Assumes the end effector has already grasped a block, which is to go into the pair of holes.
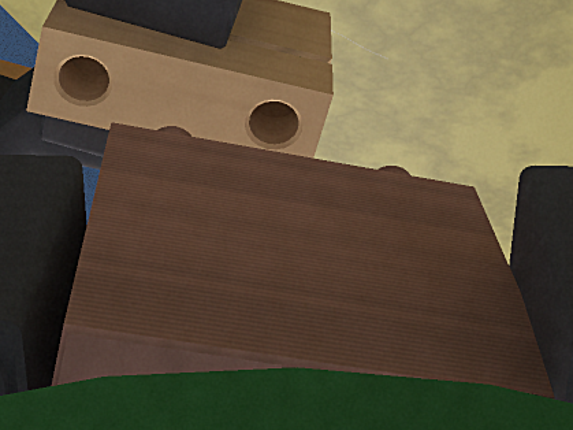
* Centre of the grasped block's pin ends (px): (281, 164)
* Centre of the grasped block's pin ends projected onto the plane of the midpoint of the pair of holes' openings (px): (285, 88)
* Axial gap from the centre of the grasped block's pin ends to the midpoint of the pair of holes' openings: 15.8 mm
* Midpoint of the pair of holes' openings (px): (179, 103)
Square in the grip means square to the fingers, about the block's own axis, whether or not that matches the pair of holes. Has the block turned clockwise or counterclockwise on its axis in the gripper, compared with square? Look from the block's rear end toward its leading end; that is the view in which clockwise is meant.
Clockwise
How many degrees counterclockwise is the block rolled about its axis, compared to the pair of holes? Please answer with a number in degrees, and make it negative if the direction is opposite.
1
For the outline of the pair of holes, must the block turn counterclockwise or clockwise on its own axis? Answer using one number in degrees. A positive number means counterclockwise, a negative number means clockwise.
-1
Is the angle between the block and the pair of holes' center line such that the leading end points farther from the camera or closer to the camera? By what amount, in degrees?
Farther, 5°
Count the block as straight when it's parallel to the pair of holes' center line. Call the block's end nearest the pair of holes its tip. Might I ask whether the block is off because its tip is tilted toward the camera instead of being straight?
No
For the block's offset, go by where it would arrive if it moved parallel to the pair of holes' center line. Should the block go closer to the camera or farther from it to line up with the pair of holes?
Farther
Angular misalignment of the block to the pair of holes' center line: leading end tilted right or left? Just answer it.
Left
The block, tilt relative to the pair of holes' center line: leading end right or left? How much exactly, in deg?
Left, 4°
